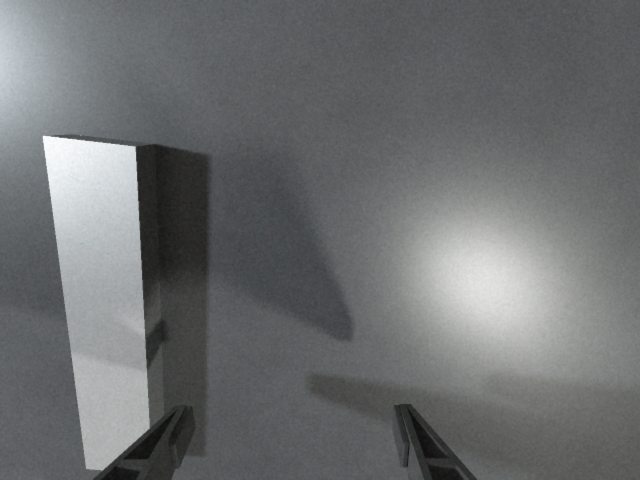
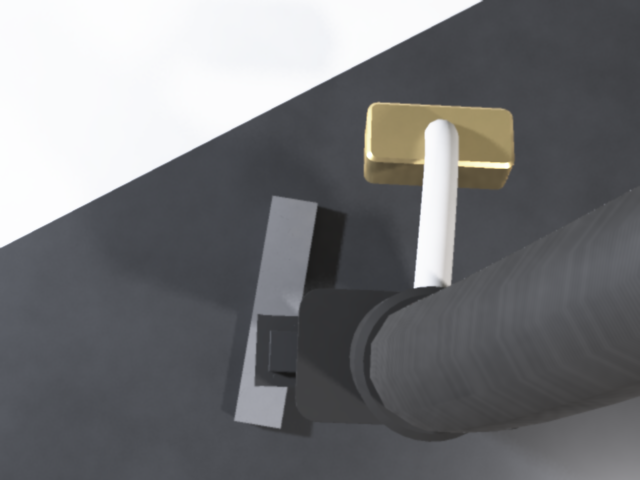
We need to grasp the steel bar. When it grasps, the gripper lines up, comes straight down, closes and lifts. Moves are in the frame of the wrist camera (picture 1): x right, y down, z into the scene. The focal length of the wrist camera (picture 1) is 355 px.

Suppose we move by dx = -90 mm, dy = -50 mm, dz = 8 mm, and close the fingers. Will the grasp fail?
Yes
